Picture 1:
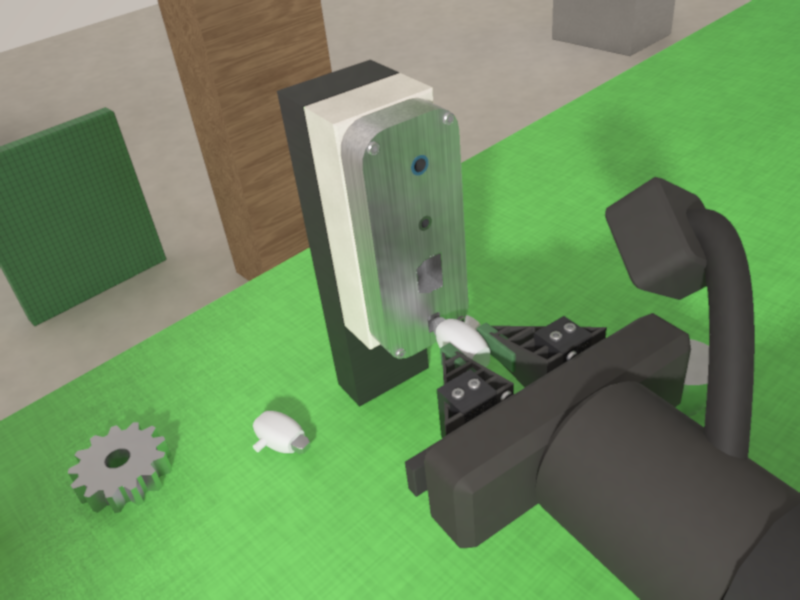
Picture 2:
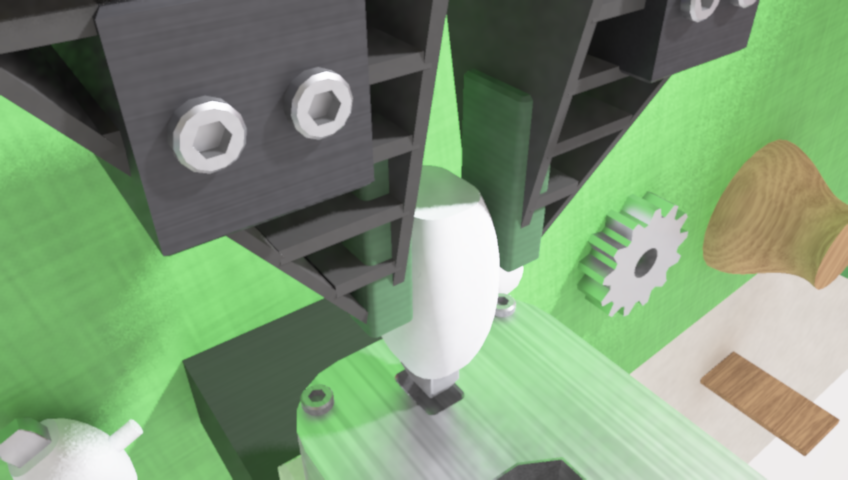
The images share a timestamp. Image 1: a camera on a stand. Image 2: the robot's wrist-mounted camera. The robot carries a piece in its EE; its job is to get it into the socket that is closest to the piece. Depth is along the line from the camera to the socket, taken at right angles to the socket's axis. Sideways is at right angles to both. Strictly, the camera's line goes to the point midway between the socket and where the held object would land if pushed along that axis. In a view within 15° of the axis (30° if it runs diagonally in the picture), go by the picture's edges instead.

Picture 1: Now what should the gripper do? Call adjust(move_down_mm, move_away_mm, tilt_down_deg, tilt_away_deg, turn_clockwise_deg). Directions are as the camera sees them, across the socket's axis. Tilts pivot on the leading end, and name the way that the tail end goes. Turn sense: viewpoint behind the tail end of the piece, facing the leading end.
adjust(0.0, 0.0, 0, 0, 0)
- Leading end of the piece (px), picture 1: [435, 323]
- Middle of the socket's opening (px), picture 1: [434, 322]
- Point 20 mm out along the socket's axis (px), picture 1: [460, 343]
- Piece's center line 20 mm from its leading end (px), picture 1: [462, 345]
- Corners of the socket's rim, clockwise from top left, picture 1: [428, 317], [438, 311], [440, 326], [429, 332]
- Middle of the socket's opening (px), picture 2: [429, 386]
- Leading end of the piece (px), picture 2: [429, 381]
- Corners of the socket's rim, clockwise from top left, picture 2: [394, 376], [427, 359], [464, 395], [430, 415]
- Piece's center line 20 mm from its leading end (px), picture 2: [429, 276]
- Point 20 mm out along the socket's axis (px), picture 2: [429, 282]
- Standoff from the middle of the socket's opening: 1.0 mm
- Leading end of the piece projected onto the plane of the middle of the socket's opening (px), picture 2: [429, 386]
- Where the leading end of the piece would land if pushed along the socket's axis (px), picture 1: [434, 322]
